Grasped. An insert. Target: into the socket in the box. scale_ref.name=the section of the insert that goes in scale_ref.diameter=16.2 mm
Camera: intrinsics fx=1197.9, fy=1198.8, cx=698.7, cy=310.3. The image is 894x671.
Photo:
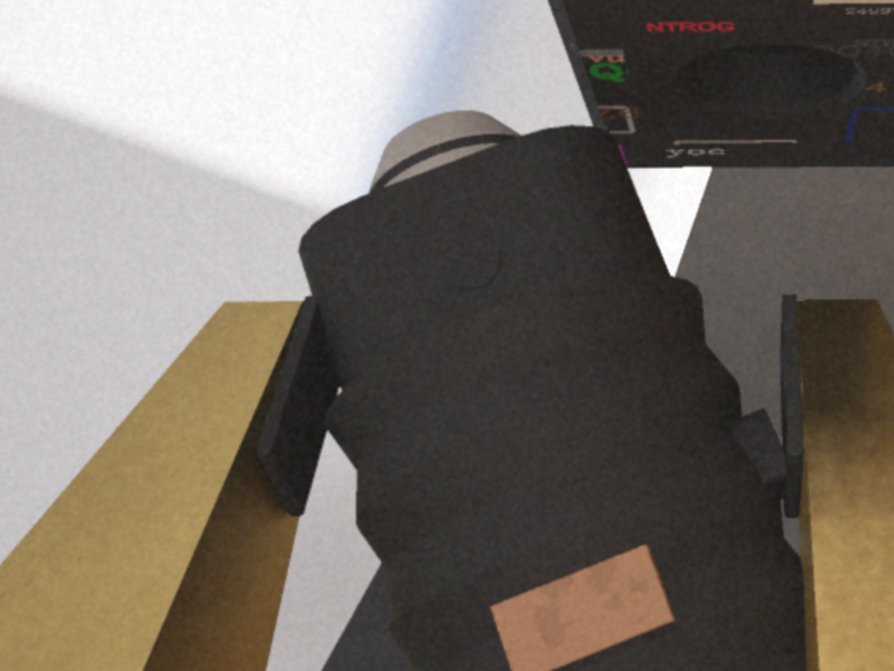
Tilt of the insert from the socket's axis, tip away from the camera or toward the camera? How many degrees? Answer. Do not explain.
away, 9°
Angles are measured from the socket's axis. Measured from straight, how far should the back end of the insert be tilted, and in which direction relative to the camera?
9°, away from the camera
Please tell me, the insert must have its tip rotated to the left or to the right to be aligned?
To the right.
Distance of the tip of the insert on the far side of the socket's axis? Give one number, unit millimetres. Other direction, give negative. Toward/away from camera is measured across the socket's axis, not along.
6
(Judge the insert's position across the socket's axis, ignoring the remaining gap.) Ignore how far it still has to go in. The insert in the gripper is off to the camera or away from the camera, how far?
Away from the camera, 6 mm.
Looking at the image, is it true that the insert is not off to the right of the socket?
Yes
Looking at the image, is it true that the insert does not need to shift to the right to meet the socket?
No
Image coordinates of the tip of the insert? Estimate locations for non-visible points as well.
[441, 143]
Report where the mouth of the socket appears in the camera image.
[767, 84]
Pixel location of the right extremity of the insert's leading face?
[498, 126]
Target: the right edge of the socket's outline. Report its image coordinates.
[855, 87]
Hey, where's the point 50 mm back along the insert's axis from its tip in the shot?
[626, 660]
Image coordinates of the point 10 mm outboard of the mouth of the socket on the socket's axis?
[767, 189]
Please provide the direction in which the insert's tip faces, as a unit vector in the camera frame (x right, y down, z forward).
[-0.36, -0.89, 0.27]
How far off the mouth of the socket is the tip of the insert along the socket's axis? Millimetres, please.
5 mm
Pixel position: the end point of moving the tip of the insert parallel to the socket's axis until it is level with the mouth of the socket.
[443, 95]
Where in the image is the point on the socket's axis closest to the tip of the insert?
[767, 134]
